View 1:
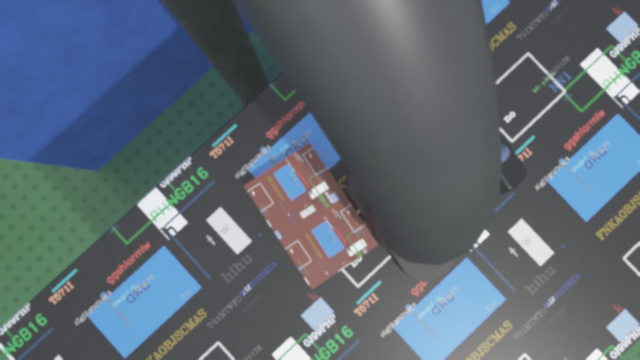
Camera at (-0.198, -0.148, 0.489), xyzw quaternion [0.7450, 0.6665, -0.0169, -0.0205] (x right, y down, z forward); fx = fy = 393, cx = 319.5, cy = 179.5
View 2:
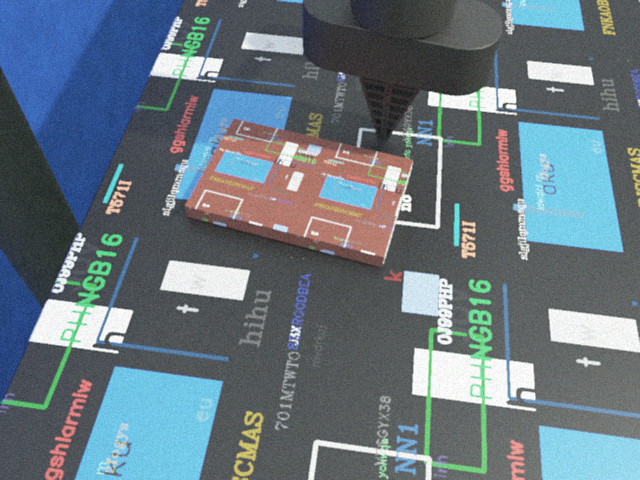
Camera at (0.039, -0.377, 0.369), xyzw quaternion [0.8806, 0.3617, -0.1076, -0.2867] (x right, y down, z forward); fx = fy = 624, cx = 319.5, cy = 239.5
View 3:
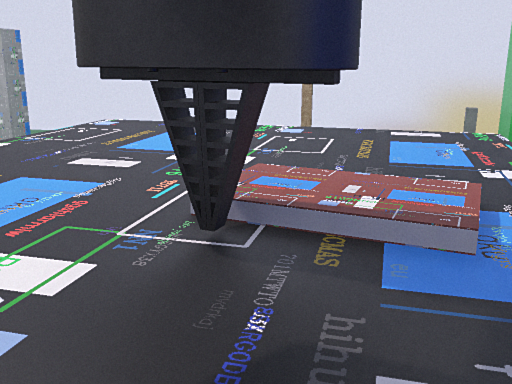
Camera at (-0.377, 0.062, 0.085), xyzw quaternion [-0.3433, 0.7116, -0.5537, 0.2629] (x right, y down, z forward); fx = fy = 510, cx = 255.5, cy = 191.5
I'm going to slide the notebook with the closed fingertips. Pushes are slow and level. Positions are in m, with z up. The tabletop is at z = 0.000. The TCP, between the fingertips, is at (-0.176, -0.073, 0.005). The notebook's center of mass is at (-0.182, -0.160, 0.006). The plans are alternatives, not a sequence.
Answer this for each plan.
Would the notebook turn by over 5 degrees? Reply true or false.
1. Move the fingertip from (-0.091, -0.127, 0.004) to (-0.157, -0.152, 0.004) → false
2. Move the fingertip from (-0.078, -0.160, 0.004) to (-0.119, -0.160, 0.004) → false
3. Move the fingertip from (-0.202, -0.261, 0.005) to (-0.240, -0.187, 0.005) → true
